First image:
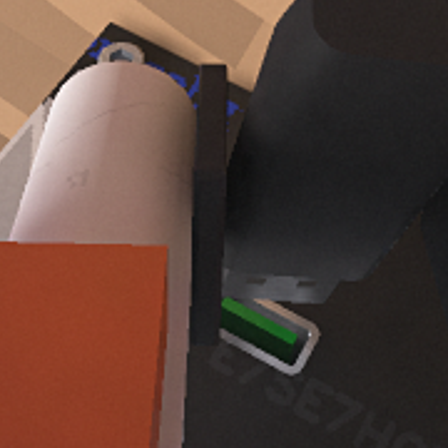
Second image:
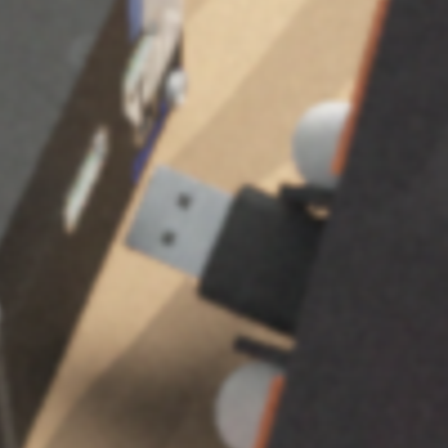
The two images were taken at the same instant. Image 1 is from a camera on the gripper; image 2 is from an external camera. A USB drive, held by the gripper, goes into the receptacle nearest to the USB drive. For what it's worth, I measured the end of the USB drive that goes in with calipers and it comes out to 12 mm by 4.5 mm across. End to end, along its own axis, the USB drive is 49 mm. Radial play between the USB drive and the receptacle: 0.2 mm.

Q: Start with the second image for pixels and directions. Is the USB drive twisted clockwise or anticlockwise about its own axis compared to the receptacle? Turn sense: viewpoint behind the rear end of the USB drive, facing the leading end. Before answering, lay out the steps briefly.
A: Across its leading end, its midline runs from (124, 246) to (160, 164)
Matched to the receptacle, that would run from (121, 239) to (162, 171)
So it's rolled about 29° anticlockwise
=> Anticlockwise
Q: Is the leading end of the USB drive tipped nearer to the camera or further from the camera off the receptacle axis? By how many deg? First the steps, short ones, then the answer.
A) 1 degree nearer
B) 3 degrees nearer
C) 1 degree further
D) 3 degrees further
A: If it were straight, the USB drive would be seen about 78° from end-on
It's seen about 75° from end-on
Its rear end leans 78 - 75 = 3° nearer to the camera, so its leading end points further from the camera
=> D
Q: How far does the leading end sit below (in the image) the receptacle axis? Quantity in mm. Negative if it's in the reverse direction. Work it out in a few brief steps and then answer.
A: Leading end at (142, 205), receptacle at (85, 178)
Gap along the axis ≈ 8.1 mm
Pushed straight in, it lands at (86, 189)
Its miss has a component of 9.6 px toward the bottom of the picture
Scale that way ≈ 7.48 px/mm
Offset = 9.6 / 7.48 = 1.3 mm
=> 1.3
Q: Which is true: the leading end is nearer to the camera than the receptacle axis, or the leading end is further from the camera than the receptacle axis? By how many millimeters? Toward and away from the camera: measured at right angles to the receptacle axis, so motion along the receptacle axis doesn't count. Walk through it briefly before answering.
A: The second image: leading end at (142, 205), receptacle at (85, 178)
The first image: leading end at (270, 281), receptacle at (255, 324)
Let g be the gap along the axis, d the offset away from the second image's camera, and s the offset downward in the second image
s ≈ 1.3 mm
In the second image it looks 8.3 mm out along the axis: 0.97 g + 0.24 d = 8.3
In the first image it looks 4.7 mm out along the axis: 0.36 g + 0.92 d + 0.16 s = 4.7
Solving: g = 8.1 mm, d = 1.7 mm
=> 1.7 mm further
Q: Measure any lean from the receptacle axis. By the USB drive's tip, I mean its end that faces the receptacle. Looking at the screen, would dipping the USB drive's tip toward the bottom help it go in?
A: Yes
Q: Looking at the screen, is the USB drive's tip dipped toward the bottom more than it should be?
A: No
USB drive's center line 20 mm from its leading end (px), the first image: (313, 203)
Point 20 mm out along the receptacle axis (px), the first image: (266, 249)
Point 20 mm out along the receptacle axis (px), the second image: (225, 218)
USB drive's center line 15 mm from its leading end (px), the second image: (241, 248)
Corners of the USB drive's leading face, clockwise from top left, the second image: (156, 161), (163, 166), (128, 248), (120, 245)
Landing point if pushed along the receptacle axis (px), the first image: (266, 309)
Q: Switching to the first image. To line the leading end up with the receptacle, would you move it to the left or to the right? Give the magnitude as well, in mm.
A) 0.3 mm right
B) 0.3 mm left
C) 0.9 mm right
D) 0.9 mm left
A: D
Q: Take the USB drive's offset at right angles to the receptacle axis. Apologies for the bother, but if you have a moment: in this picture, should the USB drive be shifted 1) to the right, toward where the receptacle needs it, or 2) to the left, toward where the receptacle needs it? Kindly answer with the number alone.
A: 2
